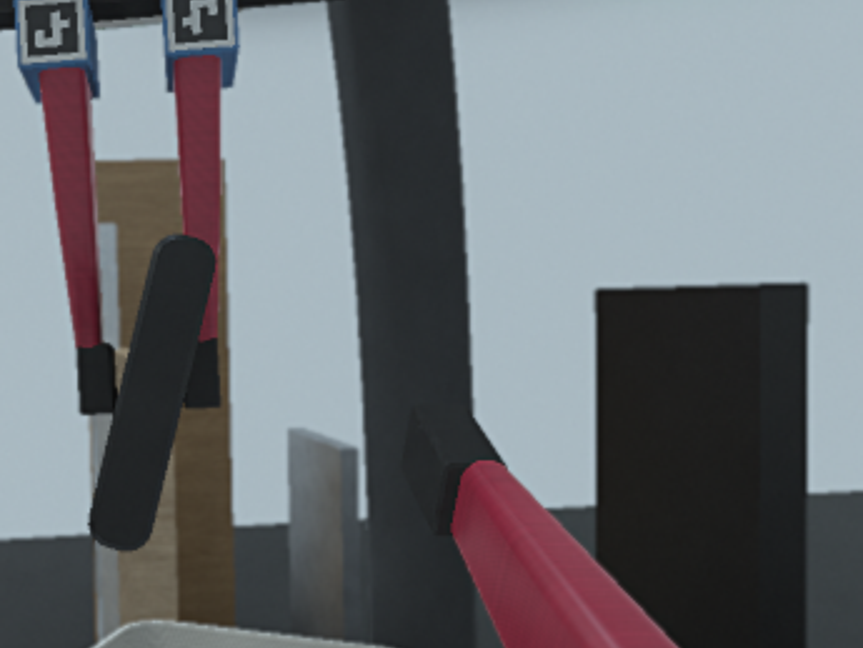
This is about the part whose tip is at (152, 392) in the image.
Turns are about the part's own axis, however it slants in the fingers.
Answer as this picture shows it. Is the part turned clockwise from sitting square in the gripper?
Yes
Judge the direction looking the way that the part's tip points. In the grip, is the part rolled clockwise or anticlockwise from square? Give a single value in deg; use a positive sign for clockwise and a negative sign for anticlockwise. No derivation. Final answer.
-17
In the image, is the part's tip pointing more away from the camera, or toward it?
Toward
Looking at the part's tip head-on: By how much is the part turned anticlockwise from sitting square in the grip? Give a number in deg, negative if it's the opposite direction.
-17
